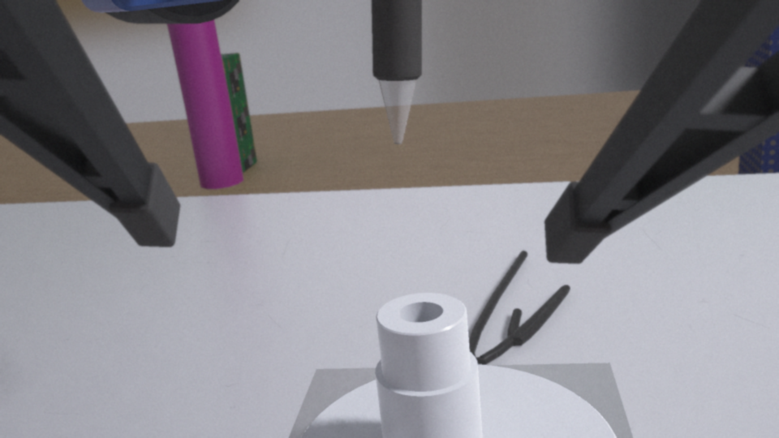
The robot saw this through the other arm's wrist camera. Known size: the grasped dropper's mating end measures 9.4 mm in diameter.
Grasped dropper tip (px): [398, 143]
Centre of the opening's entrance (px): [420, 311]
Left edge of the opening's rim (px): [398, 313]
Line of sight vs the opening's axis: 63°
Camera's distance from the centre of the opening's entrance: 19.7 cm
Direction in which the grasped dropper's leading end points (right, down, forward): [0.01, 0.96, 0.29]
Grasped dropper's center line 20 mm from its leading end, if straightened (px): [390, 63]
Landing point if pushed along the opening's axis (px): [413, 307]
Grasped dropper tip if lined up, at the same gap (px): [405, 145]

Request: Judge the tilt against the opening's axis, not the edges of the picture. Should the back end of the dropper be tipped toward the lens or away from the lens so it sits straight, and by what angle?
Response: Toward the lens, 3°

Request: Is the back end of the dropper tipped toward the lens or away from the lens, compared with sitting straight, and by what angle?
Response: Away from the lens, 3°

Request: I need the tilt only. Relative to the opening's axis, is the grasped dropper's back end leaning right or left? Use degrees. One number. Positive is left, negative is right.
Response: -5

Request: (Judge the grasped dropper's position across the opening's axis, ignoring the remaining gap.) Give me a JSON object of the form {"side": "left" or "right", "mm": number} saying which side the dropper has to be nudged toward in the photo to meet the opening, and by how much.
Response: {"side": "right", "mm": 2}

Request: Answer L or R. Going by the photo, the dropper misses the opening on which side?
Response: L

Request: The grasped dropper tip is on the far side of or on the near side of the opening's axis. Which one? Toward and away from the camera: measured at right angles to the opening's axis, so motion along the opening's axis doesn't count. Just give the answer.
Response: Far side

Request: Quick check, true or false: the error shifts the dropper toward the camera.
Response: False
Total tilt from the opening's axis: 6°
